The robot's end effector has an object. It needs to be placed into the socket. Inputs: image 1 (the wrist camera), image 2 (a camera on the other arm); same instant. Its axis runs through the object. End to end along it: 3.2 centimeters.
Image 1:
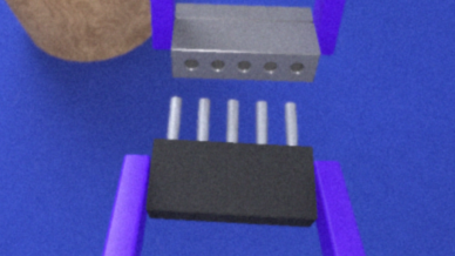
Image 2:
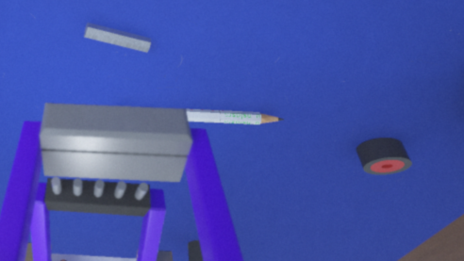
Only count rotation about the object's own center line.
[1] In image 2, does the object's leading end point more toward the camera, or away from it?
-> toward

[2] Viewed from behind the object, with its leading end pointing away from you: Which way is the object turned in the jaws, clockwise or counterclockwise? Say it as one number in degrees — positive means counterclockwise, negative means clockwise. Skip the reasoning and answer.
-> 0
